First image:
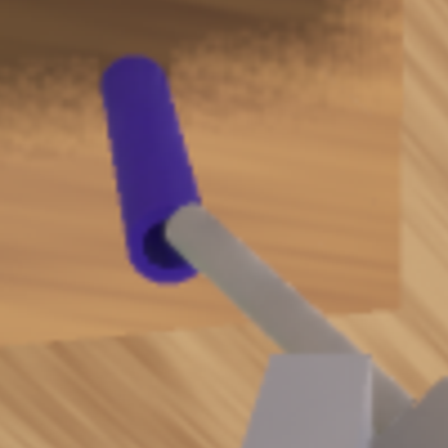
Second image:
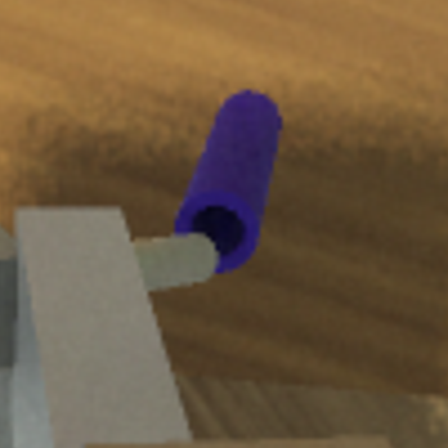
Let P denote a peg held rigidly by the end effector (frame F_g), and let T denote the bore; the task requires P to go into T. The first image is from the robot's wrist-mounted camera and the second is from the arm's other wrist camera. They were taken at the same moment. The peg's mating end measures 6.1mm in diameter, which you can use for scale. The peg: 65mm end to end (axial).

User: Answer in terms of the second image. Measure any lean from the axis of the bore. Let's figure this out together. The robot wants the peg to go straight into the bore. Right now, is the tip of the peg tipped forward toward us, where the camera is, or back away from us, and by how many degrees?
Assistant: Back away from us, 4 degrees.

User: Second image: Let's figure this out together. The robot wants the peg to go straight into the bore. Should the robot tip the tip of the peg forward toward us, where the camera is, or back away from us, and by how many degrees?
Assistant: Forward toward us, 4 degrees.

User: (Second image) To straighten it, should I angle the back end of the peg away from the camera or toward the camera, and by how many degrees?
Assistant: Away from the camera, 4 degrees

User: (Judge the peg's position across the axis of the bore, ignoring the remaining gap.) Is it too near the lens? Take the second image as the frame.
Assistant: No

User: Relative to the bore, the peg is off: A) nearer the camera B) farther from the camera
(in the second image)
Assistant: B

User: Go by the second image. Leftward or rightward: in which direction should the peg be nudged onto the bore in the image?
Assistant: Rightward

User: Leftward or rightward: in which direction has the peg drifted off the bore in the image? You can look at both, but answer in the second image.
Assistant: Leftward

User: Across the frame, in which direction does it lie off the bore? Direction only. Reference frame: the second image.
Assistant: left

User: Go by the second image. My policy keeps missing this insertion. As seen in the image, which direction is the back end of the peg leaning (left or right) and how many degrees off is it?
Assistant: Left, 25 degrees

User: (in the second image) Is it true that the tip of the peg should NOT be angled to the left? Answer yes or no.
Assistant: no

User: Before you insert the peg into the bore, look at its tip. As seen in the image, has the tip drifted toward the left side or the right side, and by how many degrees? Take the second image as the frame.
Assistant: The right side, 25 degrees
